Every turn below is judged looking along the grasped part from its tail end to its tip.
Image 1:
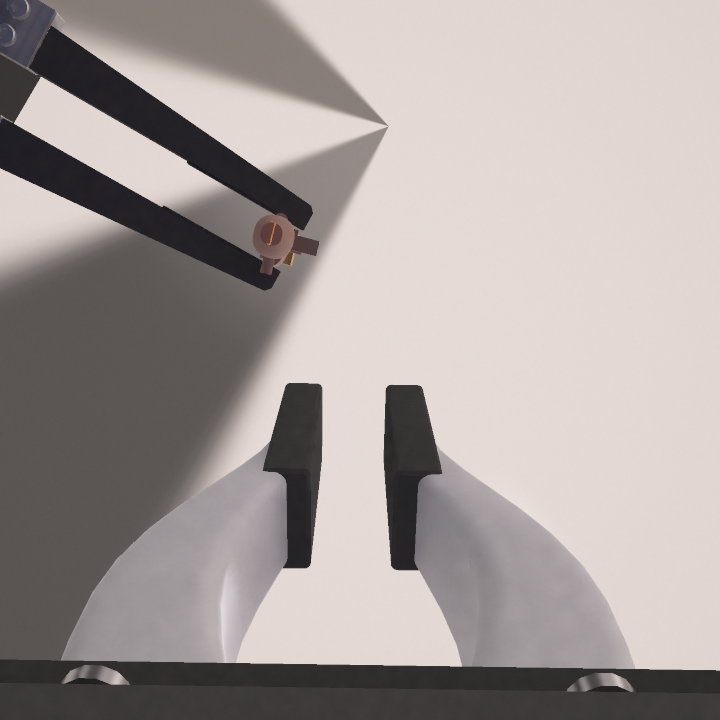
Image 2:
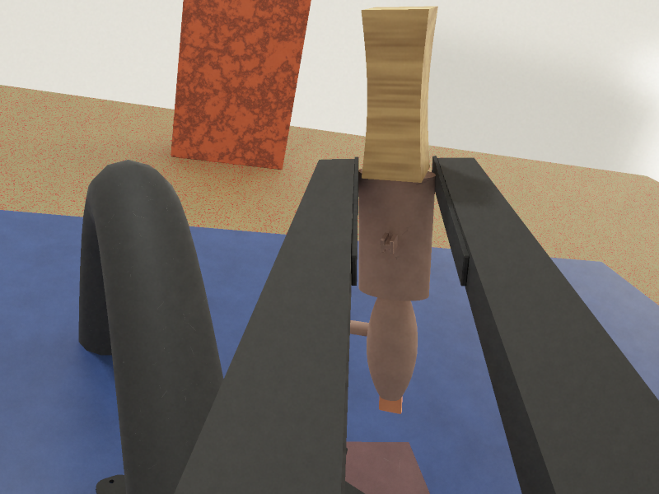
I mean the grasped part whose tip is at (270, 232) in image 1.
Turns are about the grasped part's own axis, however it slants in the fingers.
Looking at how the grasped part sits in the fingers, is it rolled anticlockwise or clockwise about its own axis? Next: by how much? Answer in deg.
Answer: 15 degrees clockwise
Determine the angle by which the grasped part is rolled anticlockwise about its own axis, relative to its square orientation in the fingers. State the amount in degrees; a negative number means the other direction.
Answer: -15
